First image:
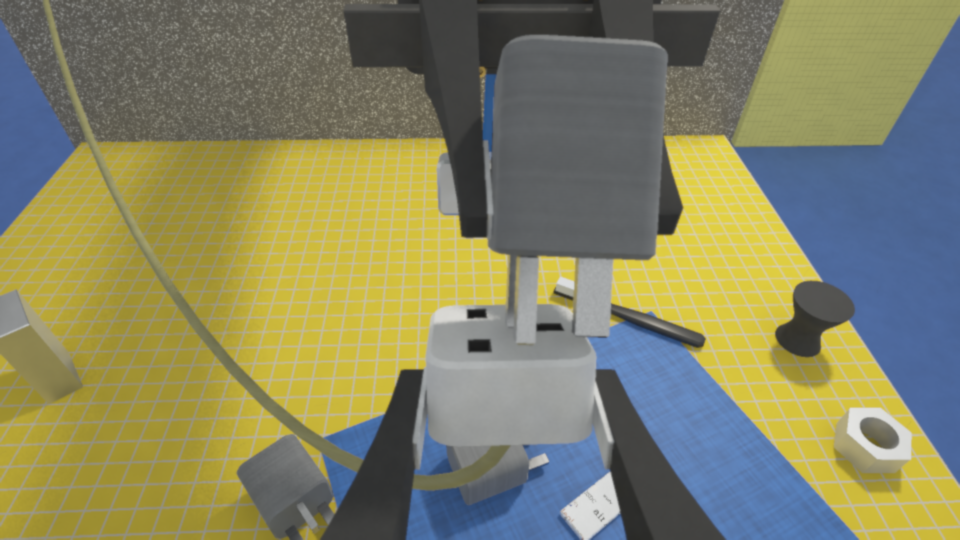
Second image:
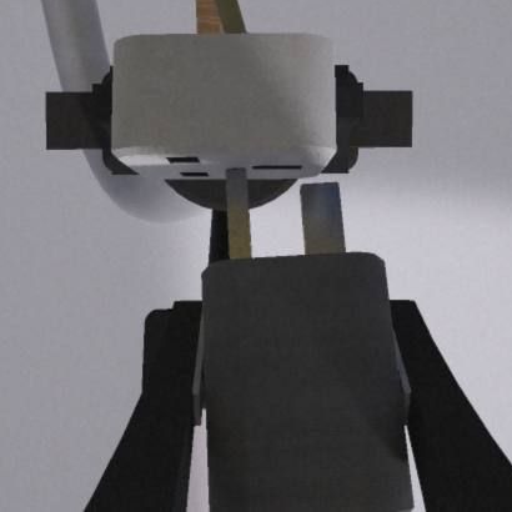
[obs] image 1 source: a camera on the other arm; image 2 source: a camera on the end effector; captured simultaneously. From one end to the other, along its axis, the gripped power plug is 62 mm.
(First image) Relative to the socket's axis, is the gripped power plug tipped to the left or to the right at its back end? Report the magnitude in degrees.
1° right
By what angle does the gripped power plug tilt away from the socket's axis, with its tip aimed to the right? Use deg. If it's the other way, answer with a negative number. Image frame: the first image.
-1
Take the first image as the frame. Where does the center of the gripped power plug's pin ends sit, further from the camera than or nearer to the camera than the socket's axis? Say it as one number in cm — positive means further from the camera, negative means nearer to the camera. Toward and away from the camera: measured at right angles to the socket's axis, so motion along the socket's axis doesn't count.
-1.06
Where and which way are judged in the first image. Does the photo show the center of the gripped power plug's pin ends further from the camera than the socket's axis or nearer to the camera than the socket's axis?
nearer
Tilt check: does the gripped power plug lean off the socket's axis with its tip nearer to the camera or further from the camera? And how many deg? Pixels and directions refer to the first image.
13° nearer
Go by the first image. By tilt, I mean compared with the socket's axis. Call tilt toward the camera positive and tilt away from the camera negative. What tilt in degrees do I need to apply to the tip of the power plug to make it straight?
-13°
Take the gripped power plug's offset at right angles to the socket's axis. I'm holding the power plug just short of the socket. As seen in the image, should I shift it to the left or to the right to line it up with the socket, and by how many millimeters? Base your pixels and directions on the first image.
To the left, 10.7 mm
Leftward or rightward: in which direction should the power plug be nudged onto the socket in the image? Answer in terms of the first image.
Leftward
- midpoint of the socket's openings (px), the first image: (514, 327)
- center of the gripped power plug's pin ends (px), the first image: (558, 335)
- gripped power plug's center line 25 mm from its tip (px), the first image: (563, 228)
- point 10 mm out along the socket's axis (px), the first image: (515, 290)
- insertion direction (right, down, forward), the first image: [0.01, 0.96, 0.27]
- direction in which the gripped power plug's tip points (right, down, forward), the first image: [-0.04, 1.00, 0.06]
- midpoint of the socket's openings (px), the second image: (238, 167)
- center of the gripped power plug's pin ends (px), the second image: (283, 187)
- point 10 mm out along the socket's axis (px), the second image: (238, 219)
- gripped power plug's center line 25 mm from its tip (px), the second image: (292, 306)
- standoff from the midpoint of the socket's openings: 0.26 cm
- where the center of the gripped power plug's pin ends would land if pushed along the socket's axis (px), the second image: (283, 174)
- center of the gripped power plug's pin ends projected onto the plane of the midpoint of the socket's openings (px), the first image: (558, 345)
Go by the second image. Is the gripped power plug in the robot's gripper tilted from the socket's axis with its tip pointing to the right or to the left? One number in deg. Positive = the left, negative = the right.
3
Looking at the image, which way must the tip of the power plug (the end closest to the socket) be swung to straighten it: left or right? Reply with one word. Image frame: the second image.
right
